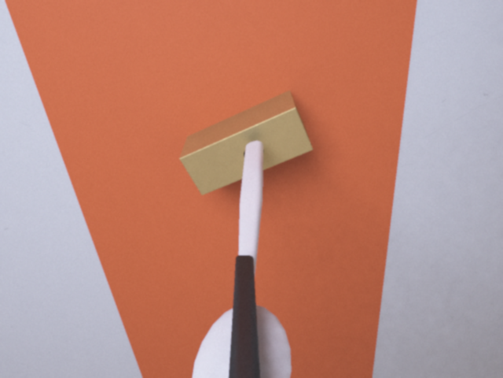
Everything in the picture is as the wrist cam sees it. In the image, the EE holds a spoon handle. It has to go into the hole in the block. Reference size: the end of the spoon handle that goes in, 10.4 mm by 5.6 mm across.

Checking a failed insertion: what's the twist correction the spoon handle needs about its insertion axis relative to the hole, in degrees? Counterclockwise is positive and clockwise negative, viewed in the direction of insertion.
10°

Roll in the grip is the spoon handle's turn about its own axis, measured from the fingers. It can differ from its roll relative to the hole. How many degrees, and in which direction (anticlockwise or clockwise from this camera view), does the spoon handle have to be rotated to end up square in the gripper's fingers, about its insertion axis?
17°, clockwise

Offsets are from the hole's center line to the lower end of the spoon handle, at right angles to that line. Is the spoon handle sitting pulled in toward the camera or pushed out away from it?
Pulled in toward the camera, 7.9 mm.

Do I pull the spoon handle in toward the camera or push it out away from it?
Push it out away from the camera, 7.9 mm.

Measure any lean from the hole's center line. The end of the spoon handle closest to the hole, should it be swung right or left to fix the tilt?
It should be swung left.

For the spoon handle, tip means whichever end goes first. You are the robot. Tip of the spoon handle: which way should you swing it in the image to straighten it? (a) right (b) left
b

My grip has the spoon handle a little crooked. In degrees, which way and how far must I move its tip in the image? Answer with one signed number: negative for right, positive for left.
2°
